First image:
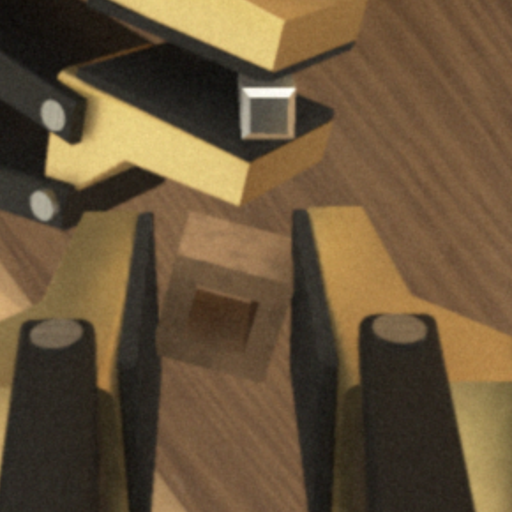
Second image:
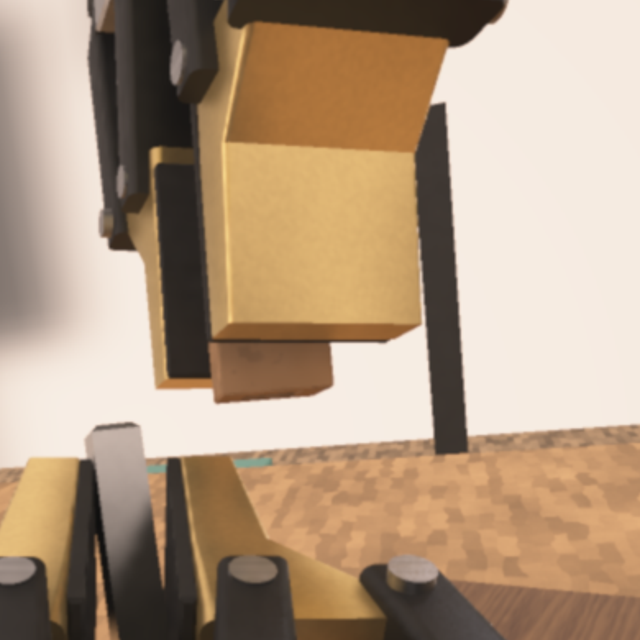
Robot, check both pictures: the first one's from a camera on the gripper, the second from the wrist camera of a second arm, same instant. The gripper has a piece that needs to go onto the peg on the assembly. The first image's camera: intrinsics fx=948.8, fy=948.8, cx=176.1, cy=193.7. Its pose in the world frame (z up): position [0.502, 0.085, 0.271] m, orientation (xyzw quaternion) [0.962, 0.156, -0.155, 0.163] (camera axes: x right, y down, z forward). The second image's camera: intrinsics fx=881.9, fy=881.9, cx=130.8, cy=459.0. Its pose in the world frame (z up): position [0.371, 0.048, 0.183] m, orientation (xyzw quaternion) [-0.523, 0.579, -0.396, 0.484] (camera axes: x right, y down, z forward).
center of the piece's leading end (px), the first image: [229, 271]
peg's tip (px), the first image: [268, 115]
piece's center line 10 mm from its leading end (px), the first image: [222, 311]
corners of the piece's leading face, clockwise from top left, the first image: [189, 209], [297, 238], [268, 330], [165, 302]
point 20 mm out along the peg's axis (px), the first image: [278, 173]
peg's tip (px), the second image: [110, 426]
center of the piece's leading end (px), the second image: [270, 396]
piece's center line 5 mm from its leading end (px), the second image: [267, 357]
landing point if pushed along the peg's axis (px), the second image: [271, 404]
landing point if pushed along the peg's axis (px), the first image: [229, 267]
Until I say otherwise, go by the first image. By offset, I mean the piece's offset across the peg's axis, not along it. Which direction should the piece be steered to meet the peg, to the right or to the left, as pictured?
It should be steered to the right.
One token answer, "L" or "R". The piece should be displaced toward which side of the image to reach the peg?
R
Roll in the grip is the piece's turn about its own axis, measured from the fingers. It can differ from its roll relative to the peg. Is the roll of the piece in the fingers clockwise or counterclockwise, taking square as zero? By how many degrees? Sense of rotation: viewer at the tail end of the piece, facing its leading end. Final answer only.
clockwise, 15°
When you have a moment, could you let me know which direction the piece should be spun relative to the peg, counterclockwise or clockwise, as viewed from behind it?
Counterclockwise
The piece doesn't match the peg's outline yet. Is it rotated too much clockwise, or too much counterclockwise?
It's rotated too much clockwise.
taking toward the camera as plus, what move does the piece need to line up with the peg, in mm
+19.6 mm
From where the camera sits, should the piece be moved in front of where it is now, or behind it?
in front
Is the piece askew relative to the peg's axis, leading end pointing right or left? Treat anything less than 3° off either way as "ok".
right
